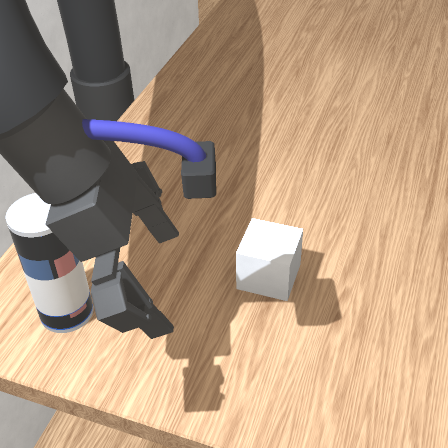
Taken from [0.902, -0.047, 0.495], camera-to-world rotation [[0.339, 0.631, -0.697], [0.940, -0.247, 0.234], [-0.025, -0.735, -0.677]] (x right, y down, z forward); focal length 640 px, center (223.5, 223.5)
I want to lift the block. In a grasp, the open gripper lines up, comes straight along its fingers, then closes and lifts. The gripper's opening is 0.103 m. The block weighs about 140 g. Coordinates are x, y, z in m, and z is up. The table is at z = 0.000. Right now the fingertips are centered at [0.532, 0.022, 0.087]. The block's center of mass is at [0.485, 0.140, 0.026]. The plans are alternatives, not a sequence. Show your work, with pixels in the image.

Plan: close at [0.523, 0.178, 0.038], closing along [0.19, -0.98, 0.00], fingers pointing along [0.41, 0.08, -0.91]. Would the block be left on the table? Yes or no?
Open fingertips: [276, 287] and [361, 246]
Their height above the table: 0.038 m
Way in: clear.
The fingers overlap it by 0.021 m from their tips.
They meet a corner or a slope.
That's too steep for friction to hold.
Answer: Yes

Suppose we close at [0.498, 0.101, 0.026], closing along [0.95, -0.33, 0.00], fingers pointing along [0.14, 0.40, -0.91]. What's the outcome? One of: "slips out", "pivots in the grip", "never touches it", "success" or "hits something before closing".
Open fingertips: [236, 241] and [240, 318]
Their height above the table: 0.026 m
Way in: clear.
The fingers overlap it by 0.024 m from their tips.
They meet a corner or a slope.
That's too steep for friction to hold.
Answer: slips out

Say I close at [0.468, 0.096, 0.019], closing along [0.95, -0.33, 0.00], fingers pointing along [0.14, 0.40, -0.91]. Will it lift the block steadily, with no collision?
Open fingertips: [222, 229] and [223, 302]
Their height above the table: 0.019 m
Way in: clear.
Between the pads: nothing. They close 0.004 m to the side of it.
Answer: No.

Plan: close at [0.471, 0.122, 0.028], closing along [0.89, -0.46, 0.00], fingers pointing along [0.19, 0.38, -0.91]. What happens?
Open fingertips: [242, 290] and [253, 219]
Their height above the table: 0.028 m
Way in: clear.
The fingers overlap it by 0.025 m from their tips.
Width at the pads: 0.055 m
Once gripped, the pads press on it about 5° from head-on.
Weight: about 140 g
Center of mass: [269, 259]
The pads can hold that.
Answer: It's held firmly, and lifts cleanly.

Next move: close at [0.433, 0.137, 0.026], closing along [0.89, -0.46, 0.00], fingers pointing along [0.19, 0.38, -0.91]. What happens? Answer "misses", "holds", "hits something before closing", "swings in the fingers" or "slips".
Open fingertips: [243, 261] and [252, 196]
Their height above the table: 0.026 m
Way in: a finger hits the block at [238, 247].
Answer: hits something before closing

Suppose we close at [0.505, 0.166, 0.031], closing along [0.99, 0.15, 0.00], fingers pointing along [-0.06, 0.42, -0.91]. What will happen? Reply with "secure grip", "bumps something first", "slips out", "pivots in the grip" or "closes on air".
Open fingertips: [274, 231] and [331, 296]
Their height above the table: 0.031 m
Way in: a finger hits the block at [254, 220].
Answer: bumps something first

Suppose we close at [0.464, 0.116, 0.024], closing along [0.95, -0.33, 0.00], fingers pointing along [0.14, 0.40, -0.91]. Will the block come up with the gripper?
Open fingertips: [238, 219] and [241, 289]
Their height above the table: 0.024 m
Way in: clear.
The fingers overlap it by 0.027 m from their tips.
They only catch its edge, so the first finger pushes it aside.
Answer: No.

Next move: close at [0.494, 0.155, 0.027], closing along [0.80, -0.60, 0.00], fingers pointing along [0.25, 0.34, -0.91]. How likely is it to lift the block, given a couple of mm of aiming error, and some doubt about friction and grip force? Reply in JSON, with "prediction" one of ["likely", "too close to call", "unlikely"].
Open fingertips: [273, 297] and [297, 226]
Their height above the table: 0.027 m
Way in: clear.
The fingers overlap it by 0.032 m from their tips.
Width at the pads: 0.053 m
Once gripped, the pads press on it head-on.
Weight: about 140 g
Center of mass: [269, 259]
The pads can hold that.
Answer: {"prediction": "likely"}
